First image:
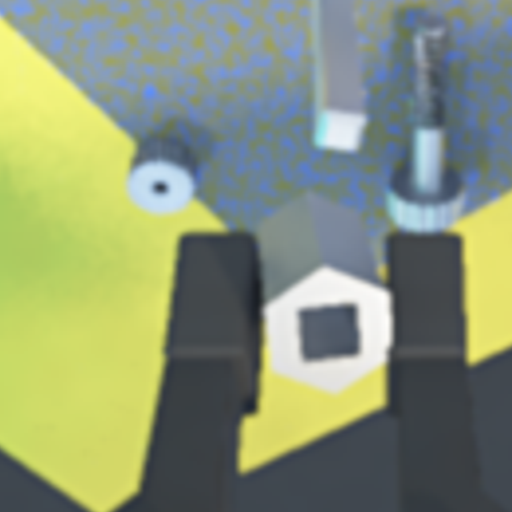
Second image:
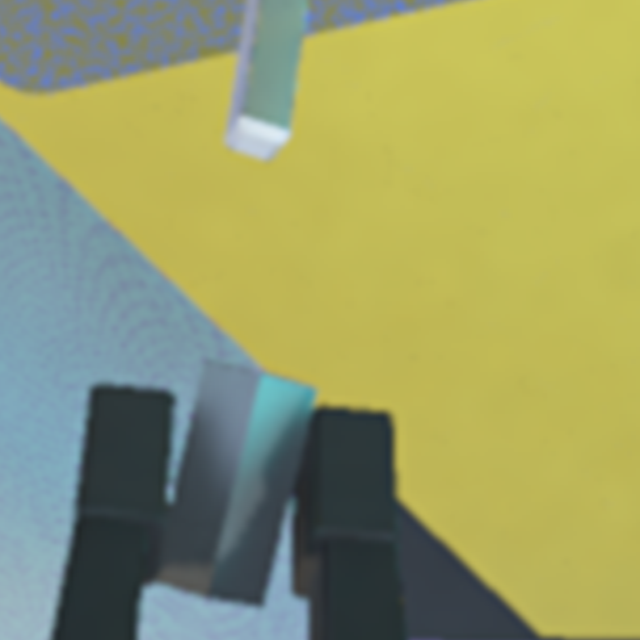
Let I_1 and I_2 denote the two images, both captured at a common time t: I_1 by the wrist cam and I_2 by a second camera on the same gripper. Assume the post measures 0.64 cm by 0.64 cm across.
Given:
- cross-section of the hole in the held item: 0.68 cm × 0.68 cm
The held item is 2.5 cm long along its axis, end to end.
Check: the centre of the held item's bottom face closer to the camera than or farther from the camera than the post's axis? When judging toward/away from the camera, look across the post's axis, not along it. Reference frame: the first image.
Closer
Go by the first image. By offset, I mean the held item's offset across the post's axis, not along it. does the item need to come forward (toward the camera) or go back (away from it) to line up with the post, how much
back, 3.3 mm
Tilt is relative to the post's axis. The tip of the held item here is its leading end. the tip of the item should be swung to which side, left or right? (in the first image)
right
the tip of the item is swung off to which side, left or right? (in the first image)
left
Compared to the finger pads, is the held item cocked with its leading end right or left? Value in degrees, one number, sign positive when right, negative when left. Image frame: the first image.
-8.4
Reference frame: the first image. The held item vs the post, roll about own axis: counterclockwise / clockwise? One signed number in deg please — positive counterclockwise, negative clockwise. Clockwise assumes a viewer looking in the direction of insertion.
15.0
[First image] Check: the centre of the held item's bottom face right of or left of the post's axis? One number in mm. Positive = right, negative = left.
-4.4
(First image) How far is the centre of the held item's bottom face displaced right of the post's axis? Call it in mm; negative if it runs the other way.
-4.4
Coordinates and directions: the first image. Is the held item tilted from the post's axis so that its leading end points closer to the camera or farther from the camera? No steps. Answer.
Farther
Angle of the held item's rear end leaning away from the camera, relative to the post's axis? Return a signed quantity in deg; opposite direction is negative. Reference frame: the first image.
-19.3
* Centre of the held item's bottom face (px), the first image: (311, 245)
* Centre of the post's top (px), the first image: (340, 135)
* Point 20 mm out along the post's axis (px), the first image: (344, 223)
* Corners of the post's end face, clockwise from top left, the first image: (326, 118), (361, 124), (354, 152), (319, 147)
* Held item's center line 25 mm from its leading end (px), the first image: (329, 331)
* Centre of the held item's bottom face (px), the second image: (260, 375)
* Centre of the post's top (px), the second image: (256, 146)
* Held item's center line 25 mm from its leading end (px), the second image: (207, 589)
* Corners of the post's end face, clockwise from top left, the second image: (242, 128), (284, 141), (268, 163), (228, 150)
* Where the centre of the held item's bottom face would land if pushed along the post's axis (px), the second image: (288, 167)
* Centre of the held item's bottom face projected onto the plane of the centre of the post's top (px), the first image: (309, 118)
